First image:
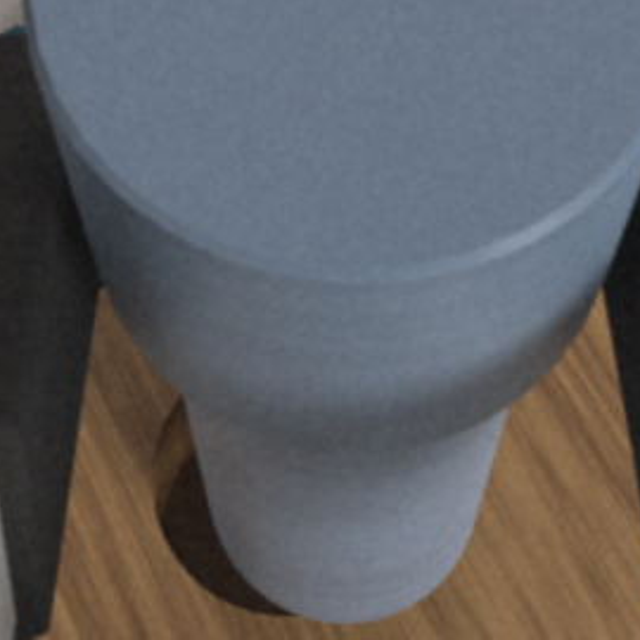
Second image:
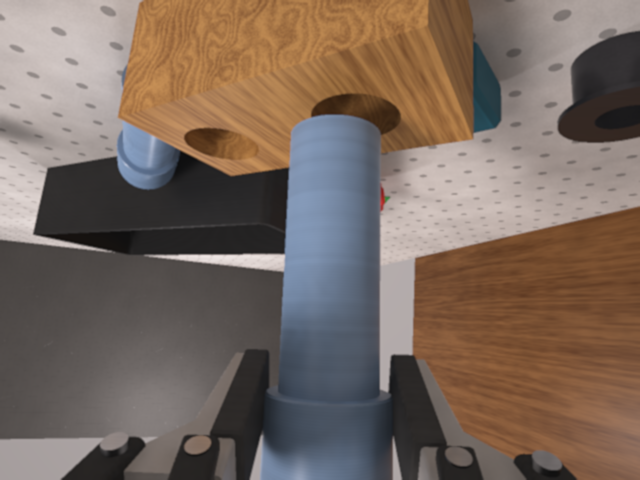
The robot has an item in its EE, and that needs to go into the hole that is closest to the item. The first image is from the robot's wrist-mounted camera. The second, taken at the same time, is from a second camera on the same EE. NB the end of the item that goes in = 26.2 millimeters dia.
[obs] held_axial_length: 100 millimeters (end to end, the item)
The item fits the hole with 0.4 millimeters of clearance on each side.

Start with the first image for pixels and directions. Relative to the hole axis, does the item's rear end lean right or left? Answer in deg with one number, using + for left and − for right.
2
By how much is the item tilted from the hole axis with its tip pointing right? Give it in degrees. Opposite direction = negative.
2
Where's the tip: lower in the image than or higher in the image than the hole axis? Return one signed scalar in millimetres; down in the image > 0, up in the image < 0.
2
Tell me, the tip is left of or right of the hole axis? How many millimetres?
6 mm right
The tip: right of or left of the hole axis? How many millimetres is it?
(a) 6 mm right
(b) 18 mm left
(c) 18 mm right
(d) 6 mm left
a
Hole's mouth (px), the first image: x=284, y=475
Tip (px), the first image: x=343, y=480
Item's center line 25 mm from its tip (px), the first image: x=345, y=405
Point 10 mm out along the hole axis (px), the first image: x=286, y=449
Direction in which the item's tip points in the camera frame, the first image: [0.02, 0.52, 0.85]
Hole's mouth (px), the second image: x=355, y=118
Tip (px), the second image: x=335, y=137
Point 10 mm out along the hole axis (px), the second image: x=353, y=149
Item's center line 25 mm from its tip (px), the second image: x=333, y=219
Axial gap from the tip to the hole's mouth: 8 mm
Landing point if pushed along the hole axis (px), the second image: x=337, y=113
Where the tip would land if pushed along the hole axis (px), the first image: x=339, y=499
